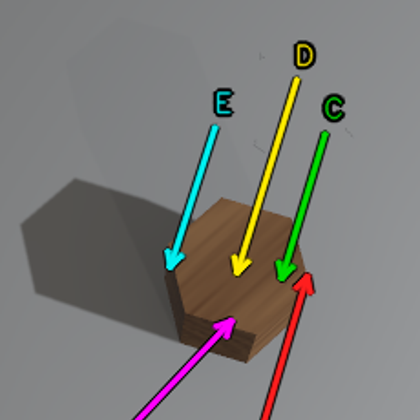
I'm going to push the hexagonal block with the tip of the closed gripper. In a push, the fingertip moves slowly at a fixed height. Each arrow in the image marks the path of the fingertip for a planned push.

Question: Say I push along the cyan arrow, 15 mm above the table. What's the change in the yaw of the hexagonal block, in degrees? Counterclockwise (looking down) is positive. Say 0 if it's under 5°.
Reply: 19
